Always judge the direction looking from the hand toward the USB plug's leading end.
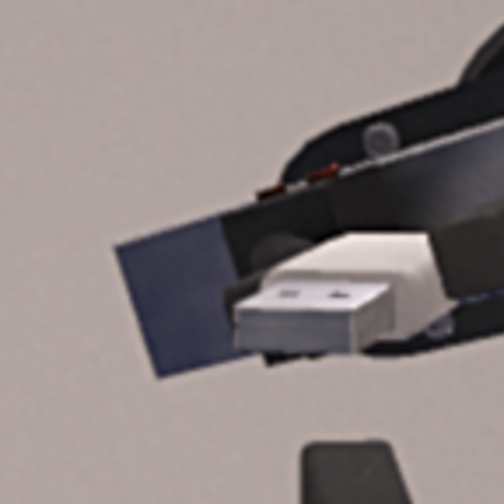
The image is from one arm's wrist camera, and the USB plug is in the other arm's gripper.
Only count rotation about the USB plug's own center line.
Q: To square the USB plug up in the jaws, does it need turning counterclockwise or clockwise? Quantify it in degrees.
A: 16° clockwise
